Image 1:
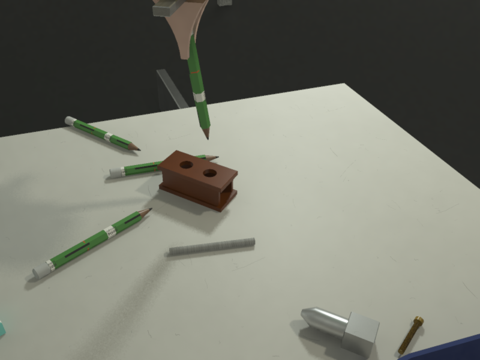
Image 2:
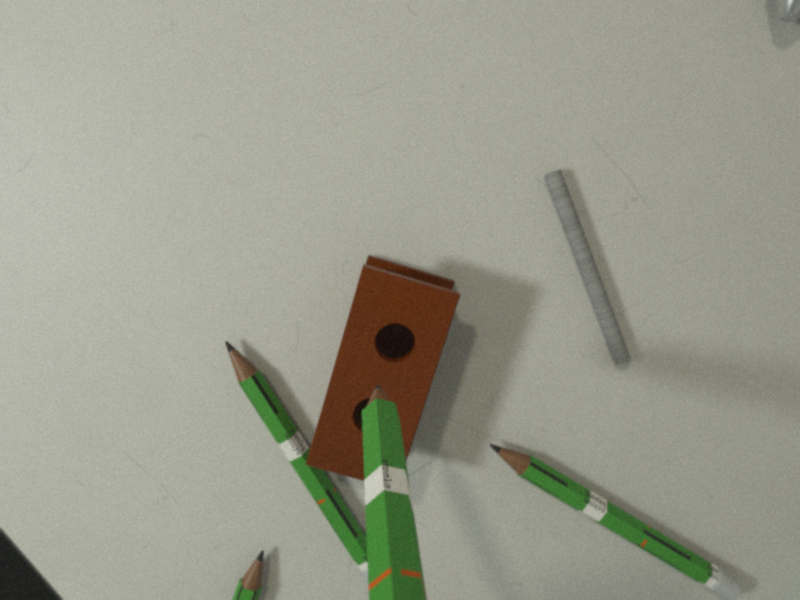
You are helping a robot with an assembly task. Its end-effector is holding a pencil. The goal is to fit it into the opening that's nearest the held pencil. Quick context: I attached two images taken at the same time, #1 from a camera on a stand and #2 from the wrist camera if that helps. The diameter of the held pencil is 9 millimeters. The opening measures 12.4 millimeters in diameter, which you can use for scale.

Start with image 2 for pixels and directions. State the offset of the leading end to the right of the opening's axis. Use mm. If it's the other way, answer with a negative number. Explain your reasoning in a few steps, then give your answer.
Leading end at (378, 386), opening at (394, 342)
Gap along the axis ≈ 32.2 mm
Pushed straight in, it lands at (383, 350)
Its miss has a component of 10.7 px left
Scale that way ≈ 3.28 px/mm
Offset = 10.7 / 3.28 = 3.3 mm
=> -3.3

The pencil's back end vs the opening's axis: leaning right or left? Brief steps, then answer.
Leading end at (378, 386)
50 mm back along its center line: (390, 519)
If it were straight, that would be at (363, 487)
The difference has a component of 31.1 px right
At about 5.84 px/mm, that's 31.1 / 5.84 = 5.3 mm
Its back end leans asin(5.3 / 50) = 6° that way, so its leading end points left
=> Right

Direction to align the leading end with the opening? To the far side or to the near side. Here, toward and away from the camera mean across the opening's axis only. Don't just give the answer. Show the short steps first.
Image 2: leading end at (378, 386), opening at (394, 342)
Image 1: leading end at (208, 139), opening at (209, 173)
Let g be the gap along the axis, d the offset away from image 2's camera, and s the offset to the right in image 2
s ≈ -3.3 mm
In image 2 it looks 11.2 mm out along the axis: 0.27 g + 0.96 d + 0.03 s = 11.2
In image 1 it looks 28.4 mm out along the axis: 0.81 g + 0.22 d - 0.55 s = 28.4
Solving: g = 32.1 mm, d = 2.7 mm
=> Near side

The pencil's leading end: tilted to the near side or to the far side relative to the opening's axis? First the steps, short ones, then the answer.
If it were straight, the pencil would be seen about 20° from end-on
It's seen about 27° from end-on
Its back end leans 27 - 20 = 7° to the far side, so its leading end points to the near side
=> Near side

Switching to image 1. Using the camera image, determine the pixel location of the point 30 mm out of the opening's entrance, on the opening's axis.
(209, 144)

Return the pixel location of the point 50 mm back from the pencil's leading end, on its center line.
(198, 88)

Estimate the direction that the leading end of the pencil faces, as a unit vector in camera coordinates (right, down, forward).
[0.11, 0.75, 0.65]

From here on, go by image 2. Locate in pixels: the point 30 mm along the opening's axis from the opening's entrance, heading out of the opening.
(392, 374)

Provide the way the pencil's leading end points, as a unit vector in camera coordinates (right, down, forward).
[-0.08, -0.32, 0.94]

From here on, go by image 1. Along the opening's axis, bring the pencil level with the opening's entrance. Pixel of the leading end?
(208, 170)
